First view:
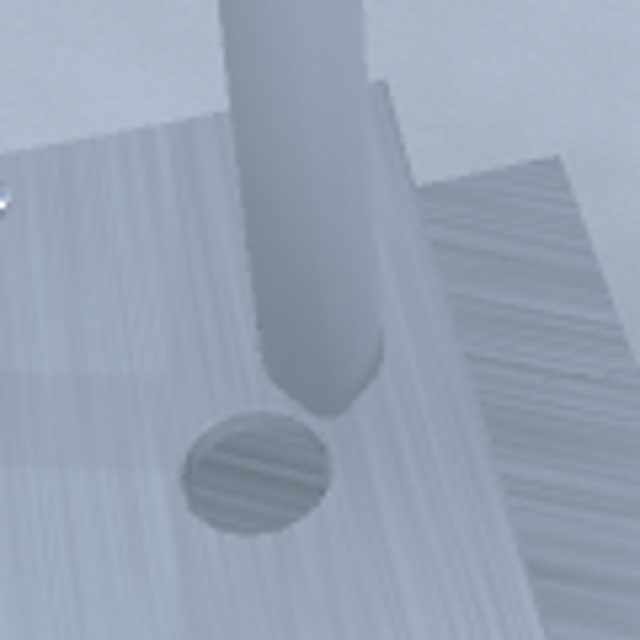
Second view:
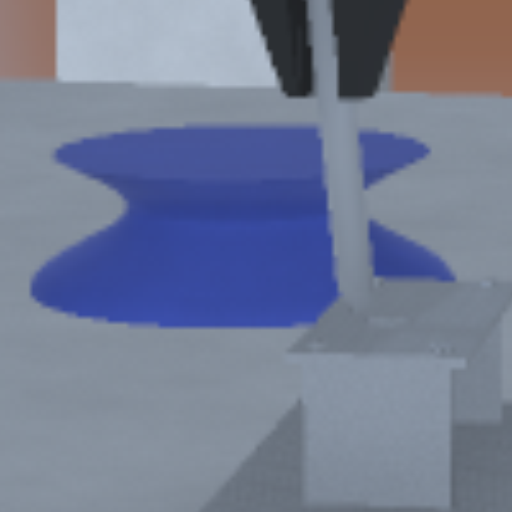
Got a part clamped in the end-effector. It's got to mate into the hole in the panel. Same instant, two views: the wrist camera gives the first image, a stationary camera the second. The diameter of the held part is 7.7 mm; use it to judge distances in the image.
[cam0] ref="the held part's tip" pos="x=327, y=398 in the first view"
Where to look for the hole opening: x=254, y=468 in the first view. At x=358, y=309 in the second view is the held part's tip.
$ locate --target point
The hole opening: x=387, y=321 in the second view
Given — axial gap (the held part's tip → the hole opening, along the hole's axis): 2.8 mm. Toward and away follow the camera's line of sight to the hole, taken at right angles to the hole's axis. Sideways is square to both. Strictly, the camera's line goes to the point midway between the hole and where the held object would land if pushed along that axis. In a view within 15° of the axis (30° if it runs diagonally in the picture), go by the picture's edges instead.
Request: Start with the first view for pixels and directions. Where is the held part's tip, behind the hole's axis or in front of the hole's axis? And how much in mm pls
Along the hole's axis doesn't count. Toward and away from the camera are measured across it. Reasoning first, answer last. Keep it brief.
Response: The first view: tip at x=327, y=398, hole at x=254, y=468
The second view: tip at x=358, y=309, hole at x=387, y=321
Let g be the gap along the axis, d the offset away from the first view's camera, and s the offset to the right in the first view
s ≈ 5.8 mm
In the first view it looks 3.0 mm out along the axis: 0.57 g + 0.82 d - 0.03 s = 3.0
In the second view it looks 2.5 mm out along the axis: 0.98 g - 0.2 d + 0.02 s = 2.5
Solving: g = 2.8 mm, d = 1.9 mm
Answer: behind, 1.9 mm
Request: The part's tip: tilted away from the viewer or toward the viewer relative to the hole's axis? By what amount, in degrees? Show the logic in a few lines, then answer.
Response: If it were straight, the part would be seen about 36° from end-on
It's seen about 38° from end-on
Its top leans 38 - 36 = 2° away from the viewer, so its tip points toward the viewer
Answer: toward, 2 degrees
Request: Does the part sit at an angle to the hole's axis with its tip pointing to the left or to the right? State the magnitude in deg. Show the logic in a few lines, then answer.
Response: Tip at x=327, y=398
30 mm back along its center line: x=294, y=54
If it were straight, that would be at x=246, y=76
The difference has a component of 53.1 px to the right
At about 18.46 px/mm, that's 53.1 / 18.46 = 2.9 mm
Its top leans asin(2.9 / 30) = 6° that way, so its tip points to the left
Answer: left, 6 degrees
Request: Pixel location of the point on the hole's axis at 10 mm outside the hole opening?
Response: x=224, y=379
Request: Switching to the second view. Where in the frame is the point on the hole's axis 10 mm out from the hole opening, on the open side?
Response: x=387, y=274
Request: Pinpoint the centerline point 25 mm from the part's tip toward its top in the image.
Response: x=345, y=192
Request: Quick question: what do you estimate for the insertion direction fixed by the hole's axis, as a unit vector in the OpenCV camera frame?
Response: [0.00, 0.99, 0.13]
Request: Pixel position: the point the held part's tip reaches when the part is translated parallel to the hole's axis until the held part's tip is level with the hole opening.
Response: x=358, y=323
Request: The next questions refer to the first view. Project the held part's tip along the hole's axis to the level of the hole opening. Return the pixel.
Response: x=333, y=423
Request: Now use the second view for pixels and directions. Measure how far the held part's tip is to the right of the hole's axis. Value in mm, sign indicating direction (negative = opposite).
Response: -6.0
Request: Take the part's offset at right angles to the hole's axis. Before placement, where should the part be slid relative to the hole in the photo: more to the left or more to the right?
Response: It should be slid more to the right.
